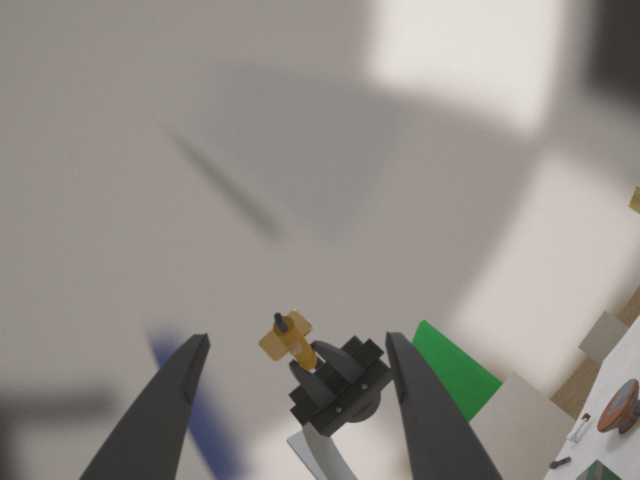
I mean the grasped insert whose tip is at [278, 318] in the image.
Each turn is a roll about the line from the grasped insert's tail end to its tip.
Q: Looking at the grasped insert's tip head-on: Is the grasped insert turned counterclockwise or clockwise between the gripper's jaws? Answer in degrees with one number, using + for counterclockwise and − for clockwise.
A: -20
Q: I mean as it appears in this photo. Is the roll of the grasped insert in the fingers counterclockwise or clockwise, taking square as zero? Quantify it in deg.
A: Clockwise, 20°
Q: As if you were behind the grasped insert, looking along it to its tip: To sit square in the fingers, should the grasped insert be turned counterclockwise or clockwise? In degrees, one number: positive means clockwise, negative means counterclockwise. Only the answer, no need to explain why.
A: 20
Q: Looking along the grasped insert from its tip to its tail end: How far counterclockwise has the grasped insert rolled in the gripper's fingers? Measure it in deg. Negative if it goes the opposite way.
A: -20
